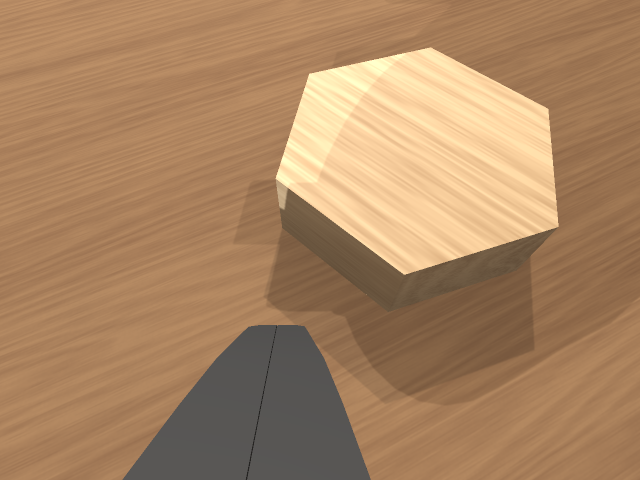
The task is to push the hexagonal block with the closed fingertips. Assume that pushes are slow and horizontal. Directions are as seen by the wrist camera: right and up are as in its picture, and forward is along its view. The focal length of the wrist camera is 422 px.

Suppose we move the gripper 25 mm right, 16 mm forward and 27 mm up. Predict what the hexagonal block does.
It slides along with almost no turn.

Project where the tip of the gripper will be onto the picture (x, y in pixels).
[364, 230]

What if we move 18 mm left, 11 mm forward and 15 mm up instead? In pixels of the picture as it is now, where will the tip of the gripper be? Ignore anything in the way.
[218, 269]

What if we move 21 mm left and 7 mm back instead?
[191, 336]

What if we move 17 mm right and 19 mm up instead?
[340, 258]

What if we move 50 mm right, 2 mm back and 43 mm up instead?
[467, 168]

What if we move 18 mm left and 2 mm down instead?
[209, 338]
